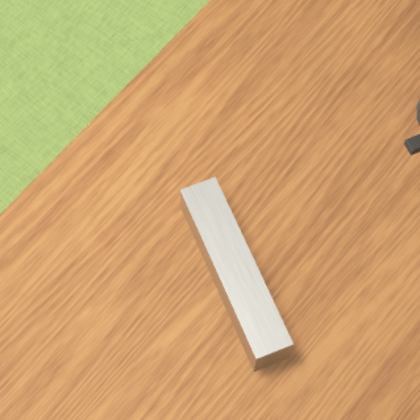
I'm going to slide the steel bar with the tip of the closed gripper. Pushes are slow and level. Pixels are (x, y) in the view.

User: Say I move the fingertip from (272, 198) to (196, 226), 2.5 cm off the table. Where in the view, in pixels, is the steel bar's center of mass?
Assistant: (234, 272)

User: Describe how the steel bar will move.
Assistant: It slides, and turns counterclockwise by about 25° (seen from above).
